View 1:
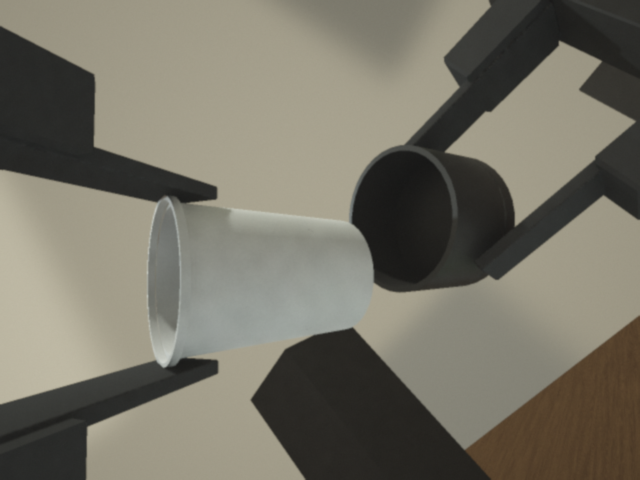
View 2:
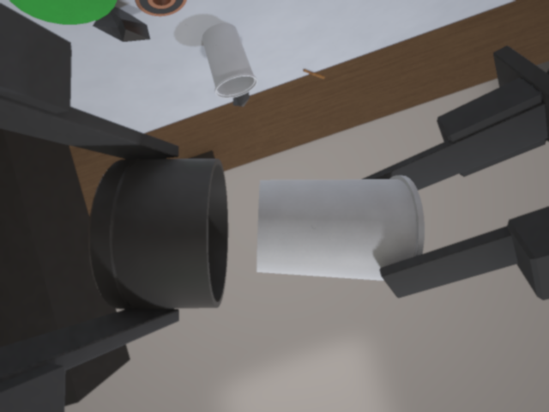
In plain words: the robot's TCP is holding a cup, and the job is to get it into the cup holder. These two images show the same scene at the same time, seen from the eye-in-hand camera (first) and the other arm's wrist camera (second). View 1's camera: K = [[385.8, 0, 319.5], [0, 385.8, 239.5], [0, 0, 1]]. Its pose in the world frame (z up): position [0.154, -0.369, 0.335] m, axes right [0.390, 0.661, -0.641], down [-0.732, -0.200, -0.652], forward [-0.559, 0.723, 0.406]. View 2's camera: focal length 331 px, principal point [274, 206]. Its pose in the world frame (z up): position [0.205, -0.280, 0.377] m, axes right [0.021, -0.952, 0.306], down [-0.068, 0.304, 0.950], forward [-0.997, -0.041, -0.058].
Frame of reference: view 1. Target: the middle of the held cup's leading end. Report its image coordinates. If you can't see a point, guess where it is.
[338, 274]

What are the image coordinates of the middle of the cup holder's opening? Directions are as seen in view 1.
[394, 219]

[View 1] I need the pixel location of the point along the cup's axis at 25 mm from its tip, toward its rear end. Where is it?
[268, 276]

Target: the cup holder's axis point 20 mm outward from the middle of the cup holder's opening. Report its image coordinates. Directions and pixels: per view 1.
[344, 216]

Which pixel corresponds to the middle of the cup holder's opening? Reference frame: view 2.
[219, 232]

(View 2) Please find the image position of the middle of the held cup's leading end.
[258, 225]

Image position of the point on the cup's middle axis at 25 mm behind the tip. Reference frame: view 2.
[323, 227]

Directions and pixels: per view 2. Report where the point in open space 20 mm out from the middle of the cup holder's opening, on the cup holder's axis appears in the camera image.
[283, 231]

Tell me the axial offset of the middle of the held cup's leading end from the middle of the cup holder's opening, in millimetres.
11.7

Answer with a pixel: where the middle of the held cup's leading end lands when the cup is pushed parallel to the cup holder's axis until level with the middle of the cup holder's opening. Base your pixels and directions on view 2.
[228, 225]

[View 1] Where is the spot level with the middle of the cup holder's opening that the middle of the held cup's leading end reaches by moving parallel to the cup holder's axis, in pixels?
[365, 272]

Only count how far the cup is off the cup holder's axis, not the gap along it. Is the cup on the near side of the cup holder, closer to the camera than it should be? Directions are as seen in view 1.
No

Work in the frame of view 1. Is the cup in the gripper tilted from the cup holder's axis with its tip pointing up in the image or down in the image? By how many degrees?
1° down

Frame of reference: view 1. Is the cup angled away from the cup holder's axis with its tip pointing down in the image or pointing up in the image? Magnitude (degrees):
1° down

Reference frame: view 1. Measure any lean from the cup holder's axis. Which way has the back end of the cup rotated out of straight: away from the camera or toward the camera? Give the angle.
Away from the camera, 2°

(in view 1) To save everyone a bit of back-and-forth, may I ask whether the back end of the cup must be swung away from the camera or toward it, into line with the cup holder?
Toward
